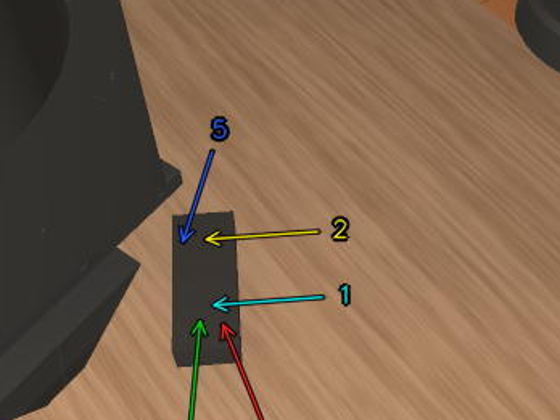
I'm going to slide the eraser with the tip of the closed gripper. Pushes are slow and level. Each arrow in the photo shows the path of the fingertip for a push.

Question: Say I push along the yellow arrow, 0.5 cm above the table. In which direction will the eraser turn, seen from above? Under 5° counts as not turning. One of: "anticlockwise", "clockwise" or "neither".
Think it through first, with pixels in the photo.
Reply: The push goes from (318, 231) to (206, 239).
In the photo, it goes mostly left.
The center of mass is at (206, 286).
The push's line passes above the center of mass.
Pushing left, above the center of mass, turns it counterclockwise.
Answer: anticlockwise
